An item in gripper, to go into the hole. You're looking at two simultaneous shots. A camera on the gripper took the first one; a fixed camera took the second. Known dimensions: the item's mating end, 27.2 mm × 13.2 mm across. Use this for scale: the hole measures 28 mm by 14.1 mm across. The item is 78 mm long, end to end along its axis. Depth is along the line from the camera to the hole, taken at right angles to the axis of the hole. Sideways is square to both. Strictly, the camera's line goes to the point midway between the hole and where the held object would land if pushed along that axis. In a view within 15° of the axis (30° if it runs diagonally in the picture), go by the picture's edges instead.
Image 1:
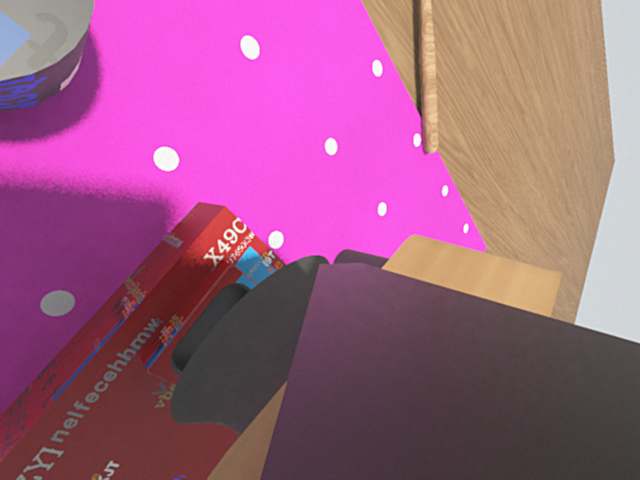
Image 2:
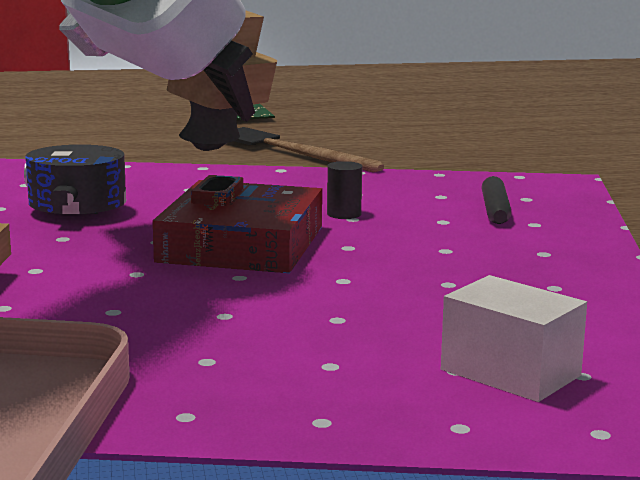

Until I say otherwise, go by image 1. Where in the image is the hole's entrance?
[218, 330]

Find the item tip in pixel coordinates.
[247, 314]

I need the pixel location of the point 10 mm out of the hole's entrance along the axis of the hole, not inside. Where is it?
[233, 344]

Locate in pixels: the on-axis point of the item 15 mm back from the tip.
[291, 343]

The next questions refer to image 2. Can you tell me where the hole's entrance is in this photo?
[217, 183]

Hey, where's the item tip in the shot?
[207, 147]

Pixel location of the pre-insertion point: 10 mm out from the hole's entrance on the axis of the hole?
[217, 166]

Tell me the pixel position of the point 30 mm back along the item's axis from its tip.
[218, 96]

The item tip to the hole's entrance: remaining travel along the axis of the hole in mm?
18.2 mm

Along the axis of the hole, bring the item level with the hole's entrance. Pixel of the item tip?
[208, 179]

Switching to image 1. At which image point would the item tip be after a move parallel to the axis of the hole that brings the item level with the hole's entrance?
[217, 293]

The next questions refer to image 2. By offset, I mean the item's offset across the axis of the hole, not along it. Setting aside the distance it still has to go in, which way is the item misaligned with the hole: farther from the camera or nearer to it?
Farther

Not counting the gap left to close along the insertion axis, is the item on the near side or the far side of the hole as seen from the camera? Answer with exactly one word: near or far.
far

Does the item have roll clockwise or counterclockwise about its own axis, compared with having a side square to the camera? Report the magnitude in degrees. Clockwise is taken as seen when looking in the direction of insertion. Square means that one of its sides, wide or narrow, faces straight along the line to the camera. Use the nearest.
Clockwise, 33°

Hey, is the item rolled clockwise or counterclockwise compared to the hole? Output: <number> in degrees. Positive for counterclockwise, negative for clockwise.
-19

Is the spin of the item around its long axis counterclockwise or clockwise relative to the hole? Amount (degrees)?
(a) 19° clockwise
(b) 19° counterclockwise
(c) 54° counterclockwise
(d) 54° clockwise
a

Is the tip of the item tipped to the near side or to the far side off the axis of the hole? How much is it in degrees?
Far side, 3°

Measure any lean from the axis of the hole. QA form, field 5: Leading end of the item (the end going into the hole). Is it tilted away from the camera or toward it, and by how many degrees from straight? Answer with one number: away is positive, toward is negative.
3°

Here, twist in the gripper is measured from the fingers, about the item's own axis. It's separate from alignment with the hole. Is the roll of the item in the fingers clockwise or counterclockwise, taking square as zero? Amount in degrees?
Counterclockwise, 17°

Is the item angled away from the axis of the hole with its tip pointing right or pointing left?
Left

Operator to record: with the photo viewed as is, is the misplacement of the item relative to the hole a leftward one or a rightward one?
Leftward

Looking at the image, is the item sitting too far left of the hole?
Yes
